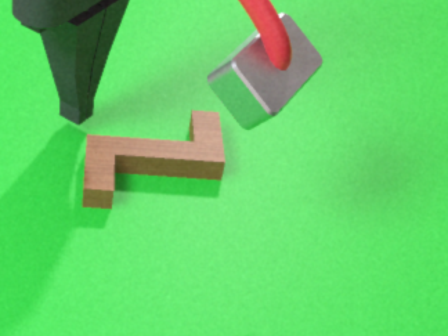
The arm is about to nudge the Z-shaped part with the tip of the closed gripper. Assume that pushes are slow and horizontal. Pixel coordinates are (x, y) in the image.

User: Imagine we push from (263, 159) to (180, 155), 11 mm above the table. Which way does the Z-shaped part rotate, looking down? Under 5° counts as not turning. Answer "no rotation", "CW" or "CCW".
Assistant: no rotation
